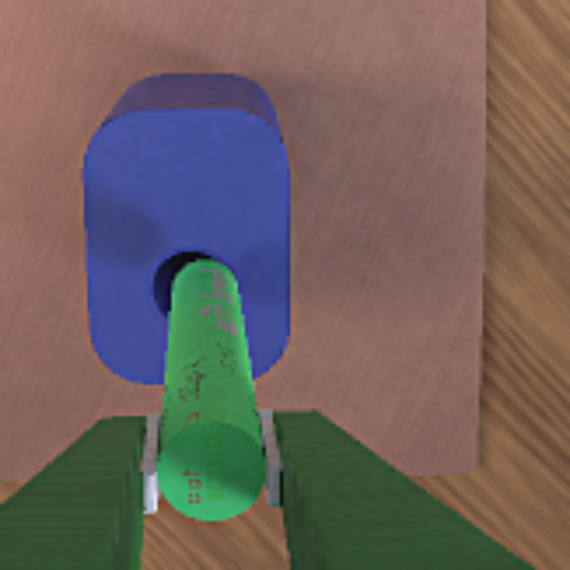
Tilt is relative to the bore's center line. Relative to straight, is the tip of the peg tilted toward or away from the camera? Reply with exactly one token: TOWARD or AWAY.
AWAY
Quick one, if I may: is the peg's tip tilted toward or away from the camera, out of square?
Away
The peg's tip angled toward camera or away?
away
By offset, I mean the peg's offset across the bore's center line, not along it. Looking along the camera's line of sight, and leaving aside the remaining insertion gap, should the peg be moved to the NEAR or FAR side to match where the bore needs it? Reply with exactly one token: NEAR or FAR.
FAR
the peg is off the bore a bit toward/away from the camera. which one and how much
toward, 3.4 mm
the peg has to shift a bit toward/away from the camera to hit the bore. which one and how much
away, 3.4 mm
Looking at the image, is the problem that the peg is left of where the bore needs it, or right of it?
It's right of it.
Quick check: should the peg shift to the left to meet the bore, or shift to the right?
It should shift to the left.
